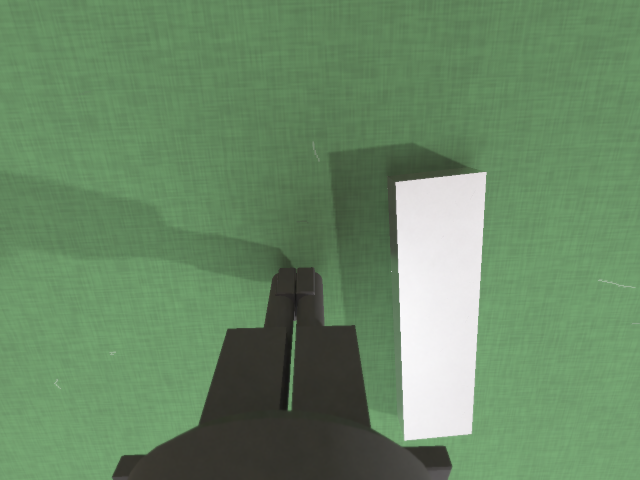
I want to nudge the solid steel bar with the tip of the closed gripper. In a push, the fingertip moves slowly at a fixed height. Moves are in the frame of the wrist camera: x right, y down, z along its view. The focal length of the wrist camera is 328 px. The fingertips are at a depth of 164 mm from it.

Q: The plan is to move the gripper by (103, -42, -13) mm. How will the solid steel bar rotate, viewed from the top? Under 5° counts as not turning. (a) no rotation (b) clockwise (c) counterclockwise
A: b
